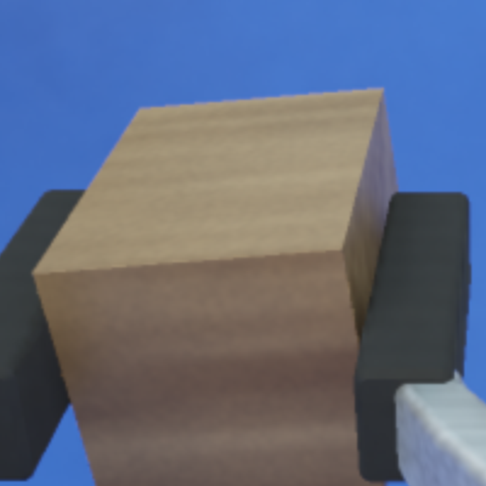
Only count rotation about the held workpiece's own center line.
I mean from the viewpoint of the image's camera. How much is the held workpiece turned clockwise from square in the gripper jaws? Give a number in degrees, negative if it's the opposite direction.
-5
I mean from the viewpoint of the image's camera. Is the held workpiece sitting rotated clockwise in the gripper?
No
